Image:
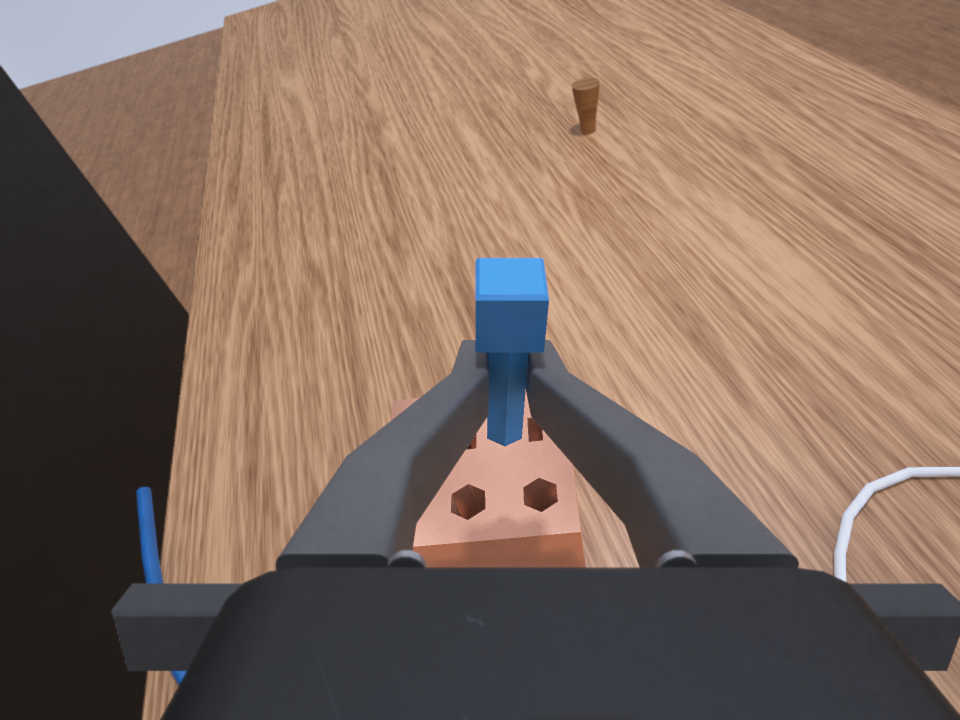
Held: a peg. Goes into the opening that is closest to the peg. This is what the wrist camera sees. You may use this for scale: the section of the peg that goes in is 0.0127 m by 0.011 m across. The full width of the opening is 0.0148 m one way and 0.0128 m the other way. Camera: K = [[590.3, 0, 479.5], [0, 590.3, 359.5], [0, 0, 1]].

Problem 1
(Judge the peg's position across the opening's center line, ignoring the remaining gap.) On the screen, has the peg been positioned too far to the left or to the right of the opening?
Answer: It has been positioned too far to the left.

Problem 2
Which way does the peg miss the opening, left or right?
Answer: left

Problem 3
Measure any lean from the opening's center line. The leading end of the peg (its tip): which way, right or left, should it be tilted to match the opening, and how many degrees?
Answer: Right, 11°

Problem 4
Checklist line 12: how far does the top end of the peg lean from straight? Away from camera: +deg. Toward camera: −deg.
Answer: 2°

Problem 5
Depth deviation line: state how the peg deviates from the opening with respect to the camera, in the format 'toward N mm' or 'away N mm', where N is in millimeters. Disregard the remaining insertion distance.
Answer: toward 1.4 mm

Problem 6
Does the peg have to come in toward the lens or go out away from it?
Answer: out

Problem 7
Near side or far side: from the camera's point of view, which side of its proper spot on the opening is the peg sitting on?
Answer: Near side
